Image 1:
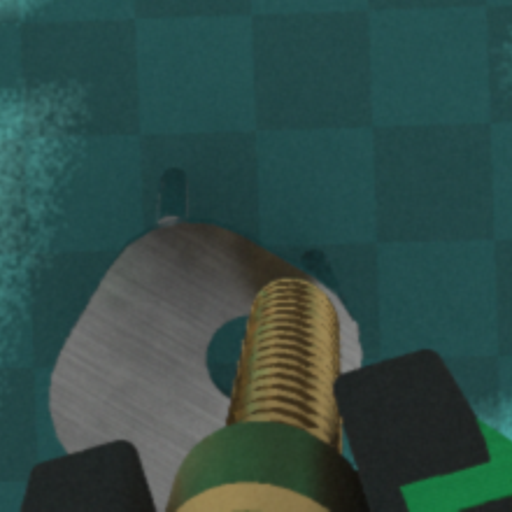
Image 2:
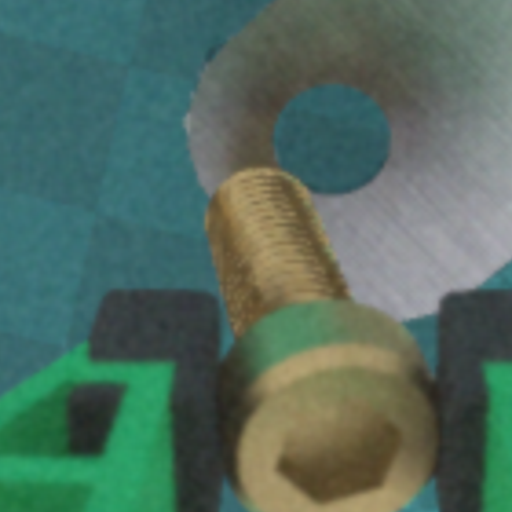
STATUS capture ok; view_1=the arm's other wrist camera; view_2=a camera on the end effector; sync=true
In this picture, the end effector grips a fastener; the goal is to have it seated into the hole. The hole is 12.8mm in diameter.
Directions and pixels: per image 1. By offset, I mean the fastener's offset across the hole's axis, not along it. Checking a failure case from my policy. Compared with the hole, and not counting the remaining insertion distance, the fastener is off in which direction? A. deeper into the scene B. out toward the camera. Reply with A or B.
B
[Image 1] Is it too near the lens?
Yes
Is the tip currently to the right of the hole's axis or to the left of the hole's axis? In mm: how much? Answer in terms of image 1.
7.1 mm right
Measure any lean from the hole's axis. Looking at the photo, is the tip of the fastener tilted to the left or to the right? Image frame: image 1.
To the right.
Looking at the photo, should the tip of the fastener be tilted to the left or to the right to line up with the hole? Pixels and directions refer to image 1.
To the left.
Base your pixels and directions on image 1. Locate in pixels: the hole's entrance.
[250, 359]
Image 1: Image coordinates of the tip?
[294, 319]
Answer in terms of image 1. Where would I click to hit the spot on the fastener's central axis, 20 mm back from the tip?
[285, 413]
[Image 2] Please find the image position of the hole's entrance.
[332, 140]
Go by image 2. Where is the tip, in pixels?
[259, 216]
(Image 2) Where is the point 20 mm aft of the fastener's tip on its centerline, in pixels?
[289, 306]
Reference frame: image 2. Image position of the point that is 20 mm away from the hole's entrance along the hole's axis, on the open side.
[332, 211]
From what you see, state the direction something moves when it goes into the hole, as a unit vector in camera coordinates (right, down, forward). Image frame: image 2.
[0.00, -0.31, 0.95]
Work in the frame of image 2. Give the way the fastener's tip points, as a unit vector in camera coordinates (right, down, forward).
[-0.19, -0.36, 0.91]
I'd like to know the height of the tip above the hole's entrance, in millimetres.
5.3
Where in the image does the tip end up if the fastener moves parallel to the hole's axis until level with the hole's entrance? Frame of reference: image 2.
[261, 197]
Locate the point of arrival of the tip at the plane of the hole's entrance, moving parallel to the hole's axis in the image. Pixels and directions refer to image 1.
[289, 300]
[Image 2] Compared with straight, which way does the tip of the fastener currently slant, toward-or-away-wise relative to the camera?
Toward the camera
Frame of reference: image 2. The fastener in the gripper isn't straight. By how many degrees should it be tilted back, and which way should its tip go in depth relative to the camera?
2.5°, tip away from the camera
